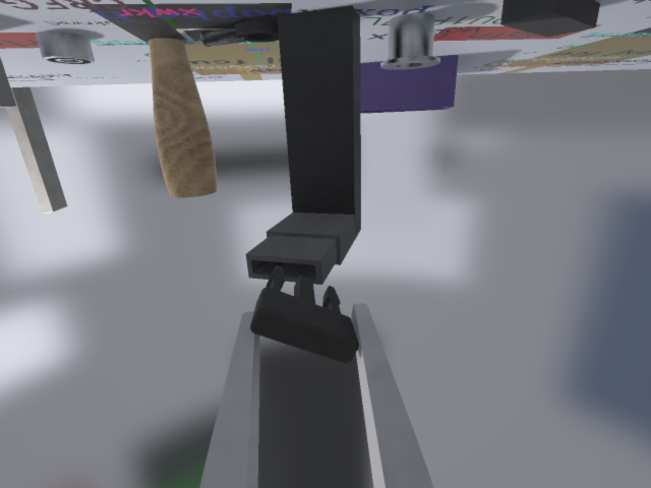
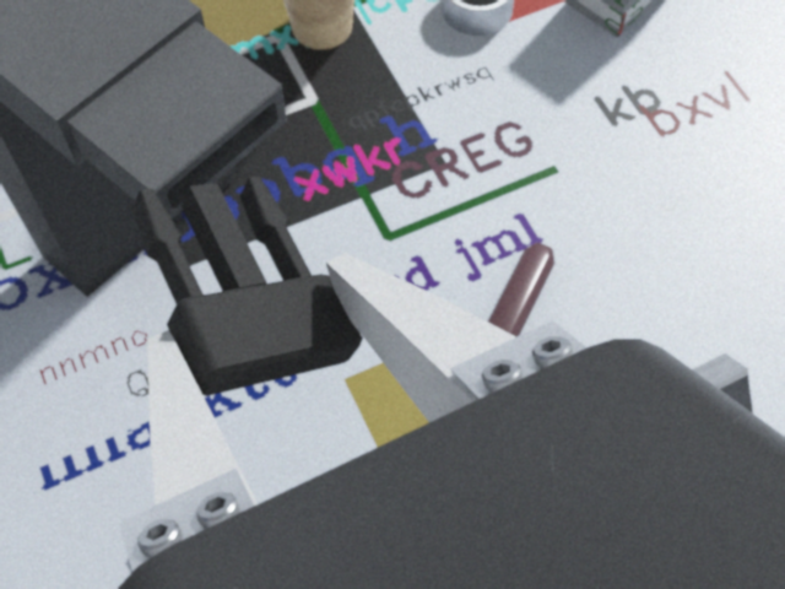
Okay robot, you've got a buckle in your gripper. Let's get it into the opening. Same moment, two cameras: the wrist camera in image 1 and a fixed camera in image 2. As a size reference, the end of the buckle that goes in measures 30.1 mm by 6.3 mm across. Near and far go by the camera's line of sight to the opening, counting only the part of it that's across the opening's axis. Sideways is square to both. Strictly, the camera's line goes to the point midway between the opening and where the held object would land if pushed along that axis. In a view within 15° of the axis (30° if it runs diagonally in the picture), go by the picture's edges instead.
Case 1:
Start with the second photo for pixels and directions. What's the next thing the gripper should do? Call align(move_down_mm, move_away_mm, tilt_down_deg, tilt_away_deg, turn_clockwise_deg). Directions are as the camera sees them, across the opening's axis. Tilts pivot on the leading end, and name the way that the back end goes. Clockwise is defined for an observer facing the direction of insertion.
align(-9.3, 6.7, -21, 4, -27)
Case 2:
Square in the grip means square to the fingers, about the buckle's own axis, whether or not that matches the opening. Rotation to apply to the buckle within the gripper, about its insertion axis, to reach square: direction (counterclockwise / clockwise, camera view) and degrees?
counterclockwise, 27°
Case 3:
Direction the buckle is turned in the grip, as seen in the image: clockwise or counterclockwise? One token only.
clockwise
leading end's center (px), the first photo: (303, 282)
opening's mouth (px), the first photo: (282, 269)
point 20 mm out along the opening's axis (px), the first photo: (262, 291)
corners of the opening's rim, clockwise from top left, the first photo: (250, 260), (315, 265), (316, 279), (252, 273)
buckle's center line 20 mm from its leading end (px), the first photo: (304, 304)
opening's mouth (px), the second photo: (224, 155)
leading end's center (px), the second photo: (198, 193)
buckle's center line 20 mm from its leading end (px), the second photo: (237, 273)
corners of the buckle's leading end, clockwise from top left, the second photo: (139, 190), (261, 176), (251, 195), (131, 210)
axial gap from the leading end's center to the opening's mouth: 4.7 mm
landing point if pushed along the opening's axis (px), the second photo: (182, 180)
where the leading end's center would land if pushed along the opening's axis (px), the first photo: (306, 277)
